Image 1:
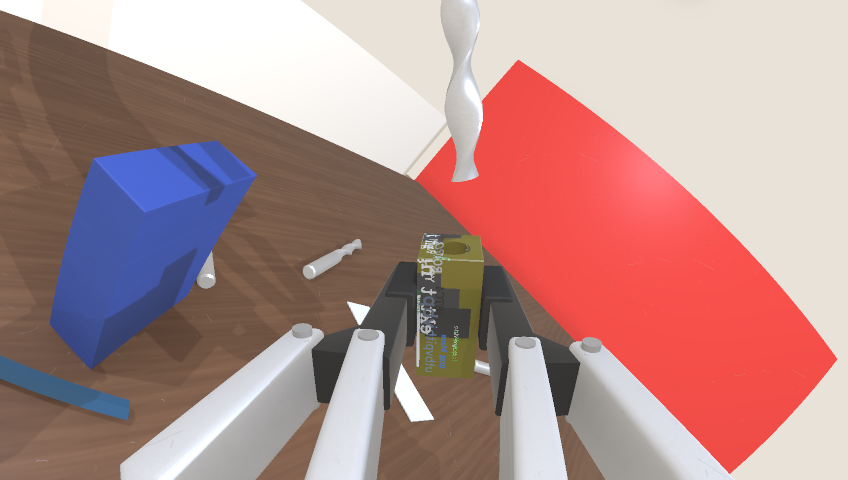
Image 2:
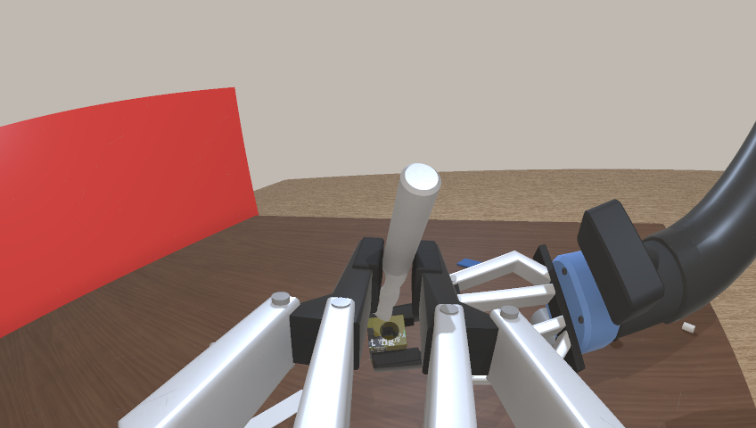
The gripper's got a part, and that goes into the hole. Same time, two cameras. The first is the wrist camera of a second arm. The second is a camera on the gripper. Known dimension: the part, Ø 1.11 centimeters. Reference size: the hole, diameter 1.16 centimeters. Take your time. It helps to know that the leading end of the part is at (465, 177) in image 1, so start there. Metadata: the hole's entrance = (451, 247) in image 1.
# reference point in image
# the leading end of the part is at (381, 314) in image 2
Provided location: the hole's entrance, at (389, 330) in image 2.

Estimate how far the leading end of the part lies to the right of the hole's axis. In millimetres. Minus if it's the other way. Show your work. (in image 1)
Leading end at (465, 177), hole at (451, 247)
Gap along the axis ≈ 21.0 mm
Pushed straight in, it lands at (462, 243)
Its miss has a component of 10.0 px right
Scale that way ≈ 3.21 px/mm
Offset = 10.0 / 3.21 = 3.1 mm
Final answer: 3.1
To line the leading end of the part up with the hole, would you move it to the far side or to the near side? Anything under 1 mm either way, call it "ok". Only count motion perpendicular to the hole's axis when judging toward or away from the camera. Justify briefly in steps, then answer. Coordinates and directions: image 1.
Image 1: leading end at (465, 177), hole at (451, 247)
Image 2: leading end at (381, 314), hole at (389, 330)
Let g be the gap along the axis, d the offset away from image 1's camera, and s the offset to the right in image 1
s ≈ 3.1 mm
In image 1 it looks 21.3 mm out along the axis: 0.94 g + 0.35 d = 21.3
In image 2 it looks -4.9 mm across the axis (right is positive): -0.99 d - 0.13 s = -4.9
Solving: g = 21.0 mm, d = 4.5 mm
Final answer: near side
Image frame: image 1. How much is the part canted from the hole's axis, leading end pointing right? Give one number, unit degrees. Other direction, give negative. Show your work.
Leading end at (465, 177)
30 mm back along its center line: (462, 77)
If it were straight, that would be at (468, 78)
The difference has a component of 6.1 px left
At about 3.48 px/mm, that's 6.1 / 3.48 = 1.8 mm
Its back end leans asin(1.8 / 30) = 3° that way, so its leading end points right
Final answer: 3
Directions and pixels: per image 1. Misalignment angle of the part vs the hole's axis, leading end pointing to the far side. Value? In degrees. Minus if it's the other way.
6
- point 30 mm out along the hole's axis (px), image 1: (455, 149)
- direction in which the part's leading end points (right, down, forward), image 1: [0.05, 0.91, 0.42]
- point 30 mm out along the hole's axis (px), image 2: (390, 313)
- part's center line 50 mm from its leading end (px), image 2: (391, 278)
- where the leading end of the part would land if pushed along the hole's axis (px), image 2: (381, 326)
